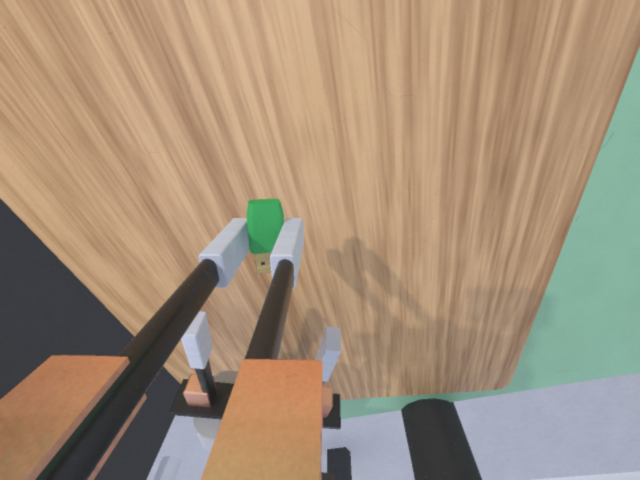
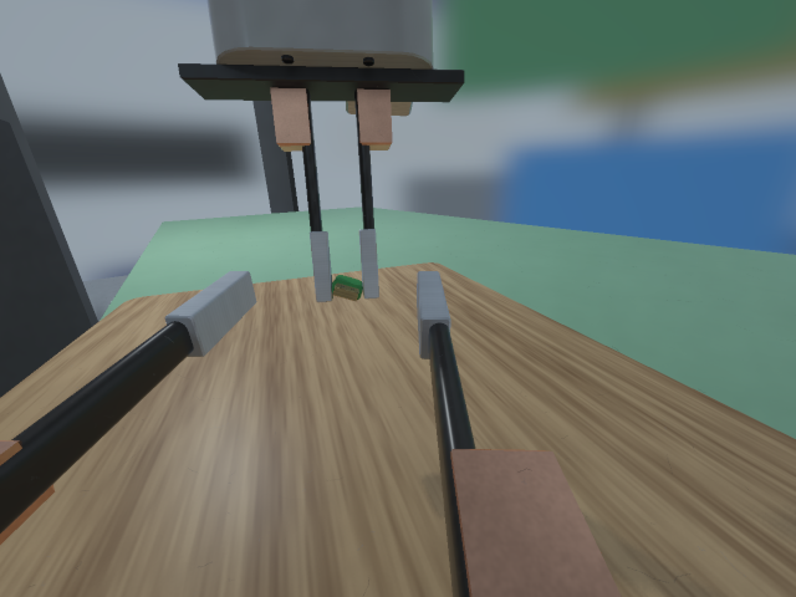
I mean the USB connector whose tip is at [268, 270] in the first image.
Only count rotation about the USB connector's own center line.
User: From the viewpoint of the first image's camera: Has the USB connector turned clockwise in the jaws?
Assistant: No
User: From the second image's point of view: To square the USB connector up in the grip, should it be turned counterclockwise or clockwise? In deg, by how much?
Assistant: Counterclockwise, 20°
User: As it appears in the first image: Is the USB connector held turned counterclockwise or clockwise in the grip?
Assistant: Counterclockwise
